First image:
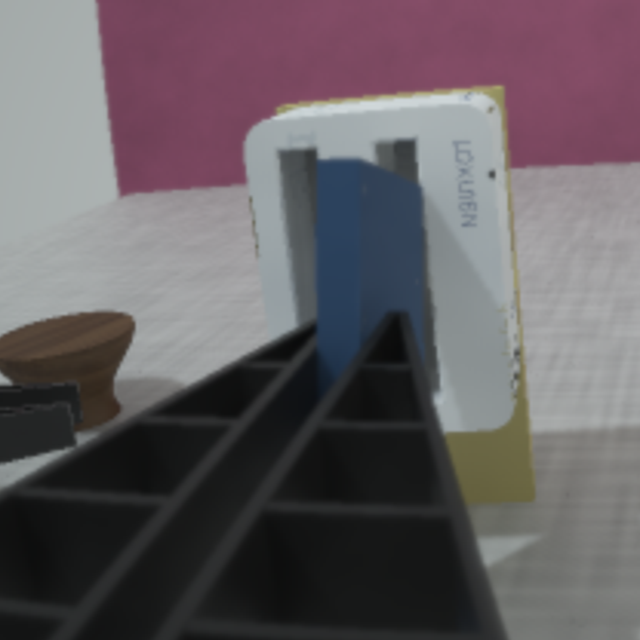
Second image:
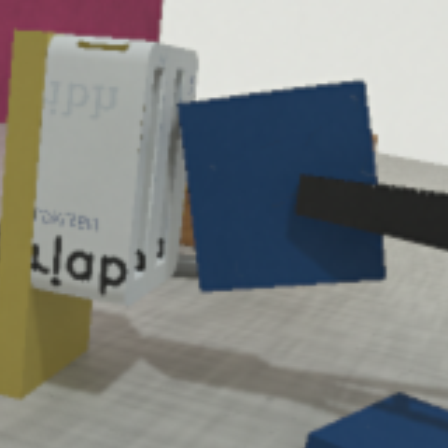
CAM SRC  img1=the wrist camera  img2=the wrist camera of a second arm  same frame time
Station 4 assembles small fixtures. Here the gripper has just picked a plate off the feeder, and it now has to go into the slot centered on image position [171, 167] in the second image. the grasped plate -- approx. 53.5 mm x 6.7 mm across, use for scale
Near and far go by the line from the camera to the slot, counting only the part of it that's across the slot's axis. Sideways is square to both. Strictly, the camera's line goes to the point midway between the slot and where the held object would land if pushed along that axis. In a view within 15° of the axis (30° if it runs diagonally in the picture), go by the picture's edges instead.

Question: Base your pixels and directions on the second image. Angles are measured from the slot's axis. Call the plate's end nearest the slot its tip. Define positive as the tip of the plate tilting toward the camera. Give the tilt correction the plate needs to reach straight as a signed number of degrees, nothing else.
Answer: 3.3
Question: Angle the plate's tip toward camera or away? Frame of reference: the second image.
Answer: toward
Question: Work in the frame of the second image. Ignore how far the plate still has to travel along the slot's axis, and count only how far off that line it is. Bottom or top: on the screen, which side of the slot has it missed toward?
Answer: bottom
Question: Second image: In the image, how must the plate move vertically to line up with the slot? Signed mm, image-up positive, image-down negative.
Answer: +8 mm
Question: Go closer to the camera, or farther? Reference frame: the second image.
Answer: Closer.
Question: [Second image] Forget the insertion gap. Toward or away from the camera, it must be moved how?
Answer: Toward the camera
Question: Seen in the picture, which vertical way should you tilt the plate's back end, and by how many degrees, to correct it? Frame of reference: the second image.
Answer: Down, 14.5°
